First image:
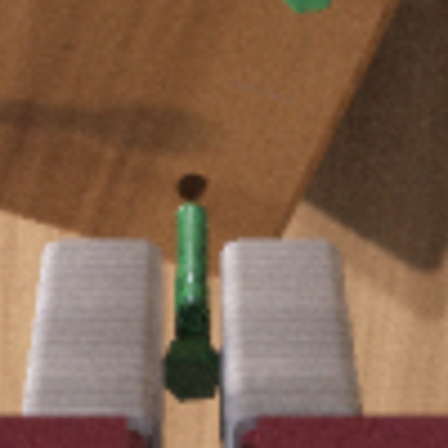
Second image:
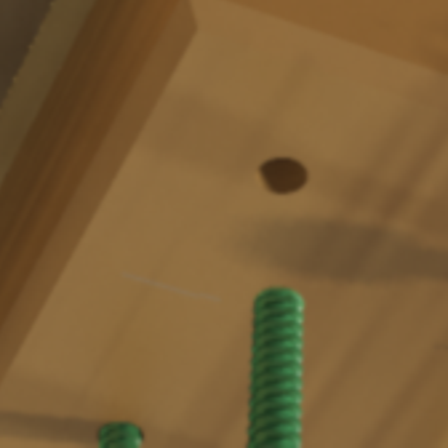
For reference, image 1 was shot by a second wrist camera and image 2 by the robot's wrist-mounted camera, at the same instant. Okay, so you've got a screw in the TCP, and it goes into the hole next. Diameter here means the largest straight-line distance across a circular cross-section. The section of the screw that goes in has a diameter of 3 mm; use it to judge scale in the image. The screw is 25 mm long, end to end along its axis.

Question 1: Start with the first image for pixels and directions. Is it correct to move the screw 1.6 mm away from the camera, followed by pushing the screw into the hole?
Not yet. Tilt the screw's tail end 2° away from the camera, pivoting on its tip. Then make that move, and push it straight in.
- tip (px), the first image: [192, 215]
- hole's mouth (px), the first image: [192, 187]
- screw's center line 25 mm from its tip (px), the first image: [192, 379]
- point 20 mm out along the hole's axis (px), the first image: [190, 313]
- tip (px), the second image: [278, 300]
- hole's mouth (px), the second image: [282, 175]
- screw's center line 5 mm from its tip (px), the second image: [275, 387]
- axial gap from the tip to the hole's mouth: 7.2 mm
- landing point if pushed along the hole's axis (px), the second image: [280, 194]
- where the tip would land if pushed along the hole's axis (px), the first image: [193, 173]
